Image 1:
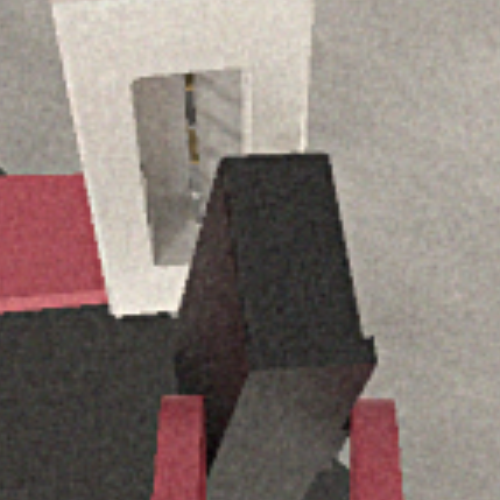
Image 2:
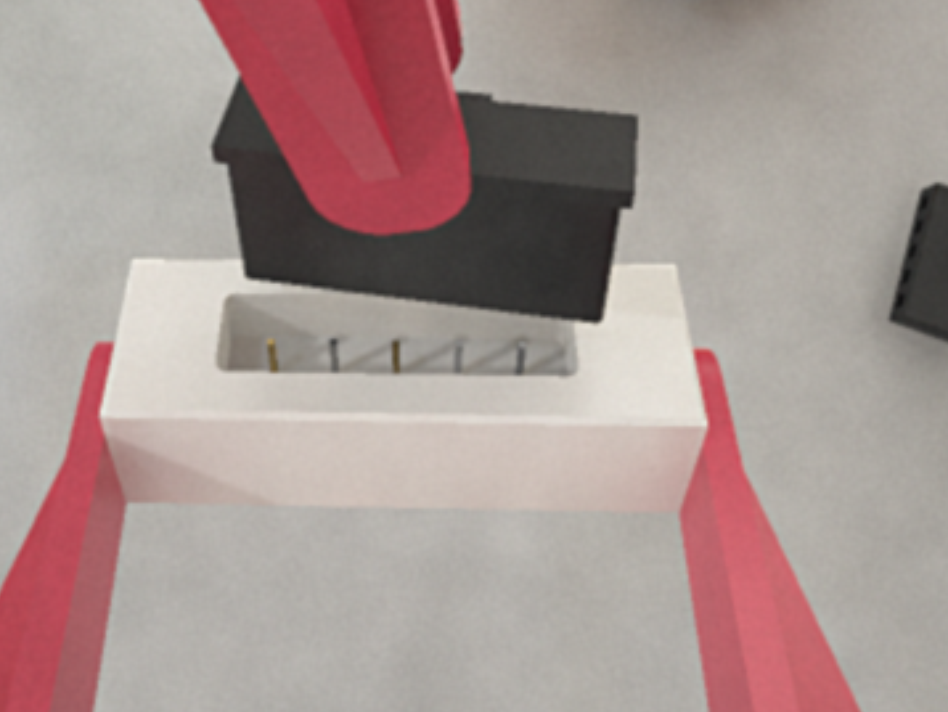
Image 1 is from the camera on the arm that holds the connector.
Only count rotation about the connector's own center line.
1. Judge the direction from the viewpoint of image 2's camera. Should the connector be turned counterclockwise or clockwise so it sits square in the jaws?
counterclockwise
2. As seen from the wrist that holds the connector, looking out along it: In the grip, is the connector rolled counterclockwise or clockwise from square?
clockwise
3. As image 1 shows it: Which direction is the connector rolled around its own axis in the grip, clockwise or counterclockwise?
clockwise
